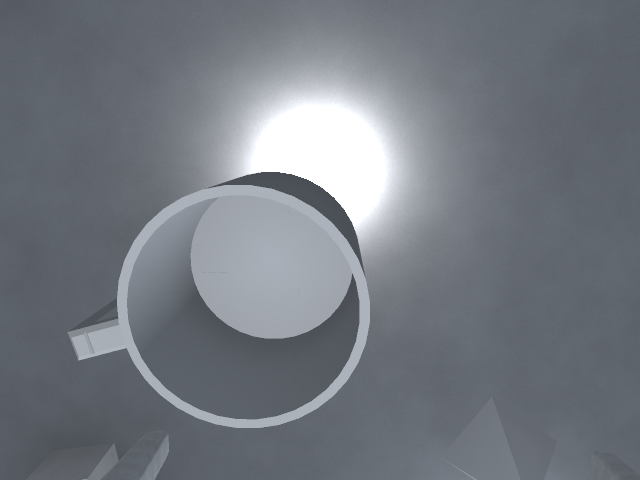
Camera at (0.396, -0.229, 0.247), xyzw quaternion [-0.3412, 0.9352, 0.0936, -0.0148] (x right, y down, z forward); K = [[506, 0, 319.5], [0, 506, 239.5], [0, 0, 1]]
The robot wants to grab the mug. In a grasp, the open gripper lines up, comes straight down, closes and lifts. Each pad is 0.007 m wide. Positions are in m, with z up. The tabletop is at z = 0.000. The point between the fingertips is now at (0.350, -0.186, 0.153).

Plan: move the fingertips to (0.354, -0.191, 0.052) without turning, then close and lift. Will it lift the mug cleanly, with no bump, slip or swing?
Yes.

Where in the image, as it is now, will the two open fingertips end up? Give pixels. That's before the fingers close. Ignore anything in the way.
(251, 282) and (467, 290)

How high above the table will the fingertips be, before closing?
0.052 m
